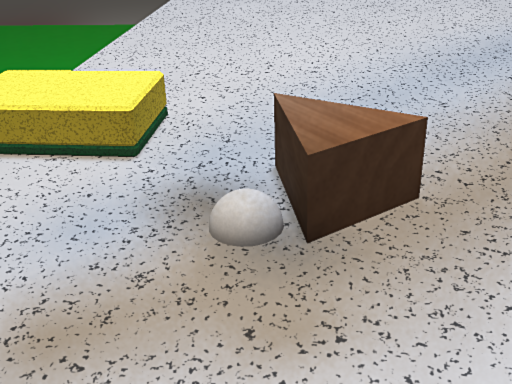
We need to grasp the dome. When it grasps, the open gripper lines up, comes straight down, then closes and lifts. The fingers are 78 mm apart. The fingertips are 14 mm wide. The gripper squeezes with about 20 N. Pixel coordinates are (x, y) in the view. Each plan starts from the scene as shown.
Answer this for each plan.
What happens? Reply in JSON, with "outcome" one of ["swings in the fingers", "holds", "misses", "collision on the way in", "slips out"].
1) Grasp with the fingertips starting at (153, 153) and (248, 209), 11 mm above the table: {"outcome": "collision on the way in"}
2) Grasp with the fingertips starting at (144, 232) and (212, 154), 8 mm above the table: {"outcome": "misses"}
